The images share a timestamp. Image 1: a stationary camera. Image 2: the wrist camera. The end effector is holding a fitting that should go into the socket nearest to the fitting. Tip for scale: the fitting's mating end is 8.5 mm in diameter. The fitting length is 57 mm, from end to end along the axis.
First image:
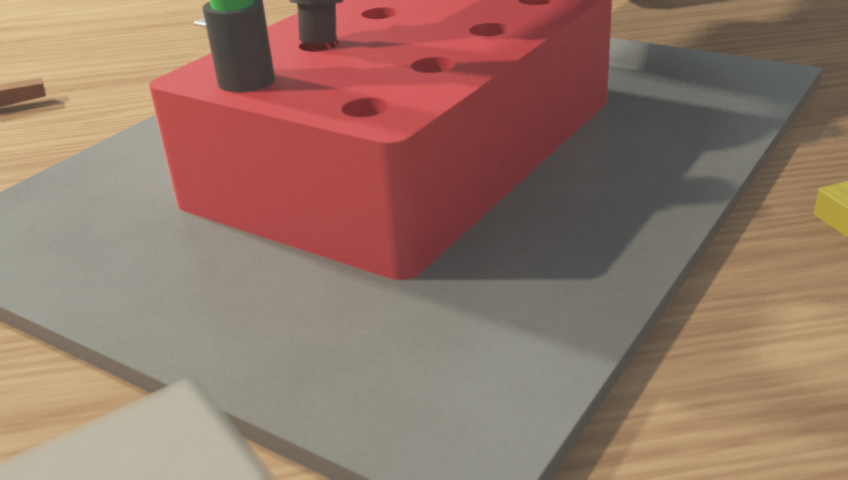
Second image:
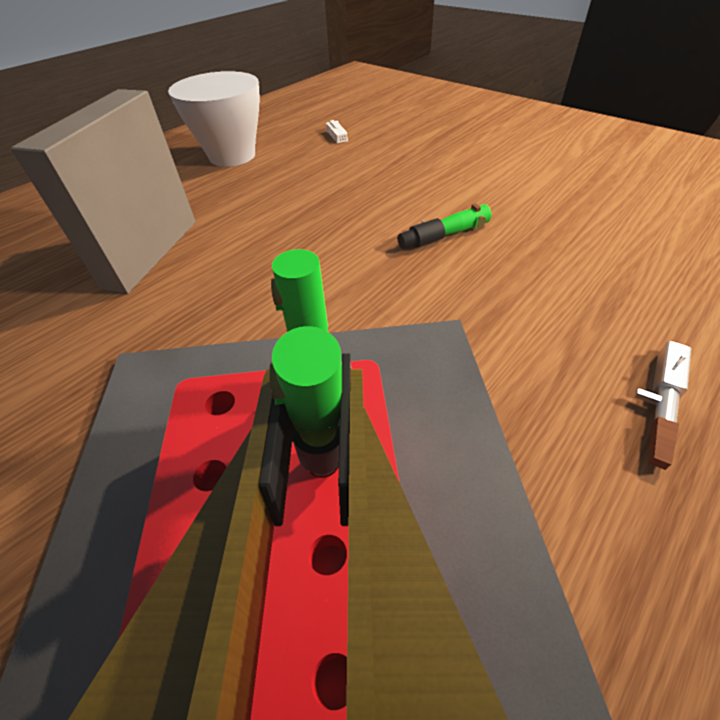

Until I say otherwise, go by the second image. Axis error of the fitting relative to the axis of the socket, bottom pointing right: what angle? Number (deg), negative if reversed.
-1
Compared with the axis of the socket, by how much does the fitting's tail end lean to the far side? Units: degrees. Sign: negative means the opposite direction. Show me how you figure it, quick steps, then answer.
If it were straight, the fitting would be seen about 28° from end-on
It's seen about 16° from end-on
Its tail end leans 28 - 16 = 12° to the near side, so its bottom points to the far side
Answer: -12
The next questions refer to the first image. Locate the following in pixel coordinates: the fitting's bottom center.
[317, 40]
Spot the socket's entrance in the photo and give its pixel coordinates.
[318, 44]
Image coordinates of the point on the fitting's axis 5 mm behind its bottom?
[317, 17]
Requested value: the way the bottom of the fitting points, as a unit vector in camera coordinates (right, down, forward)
[-0.01, 0.93, 0.36]
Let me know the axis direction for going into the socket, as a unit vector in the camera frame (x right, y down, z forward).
[0.06, 0.85, 0.53]
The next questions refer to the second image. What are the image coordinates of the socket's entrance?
[322, 462]
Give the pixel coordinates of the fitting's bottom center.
[322, 460]
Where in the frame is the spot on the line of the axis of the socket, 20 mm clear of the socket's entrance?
[314, 422]
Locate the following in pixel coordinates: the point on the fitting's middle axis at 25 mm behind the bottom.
[317, 428]
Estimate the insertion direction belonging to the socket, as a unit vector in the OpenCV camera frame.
[0.04, 0.65, 0.76]
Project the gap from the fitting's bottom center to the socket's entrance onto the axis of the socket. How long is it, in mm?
0.9 mm
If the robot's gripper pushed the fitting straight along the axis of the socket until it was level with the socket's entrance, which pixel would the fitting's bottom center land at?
[323, 462]
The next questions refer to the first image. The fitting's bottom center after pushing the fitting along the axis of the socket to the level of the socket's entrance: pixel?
[318, 44]
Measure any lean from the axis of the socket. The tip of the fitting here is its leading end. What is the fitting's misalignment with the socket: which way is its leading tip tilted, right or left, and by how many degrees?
Left, 6 degrees
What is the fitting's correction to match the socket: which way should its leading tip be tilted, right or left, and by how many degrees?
Right, 6 degrees
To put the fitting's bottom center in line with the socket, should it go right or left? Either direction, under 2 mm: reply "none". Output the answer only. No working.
none
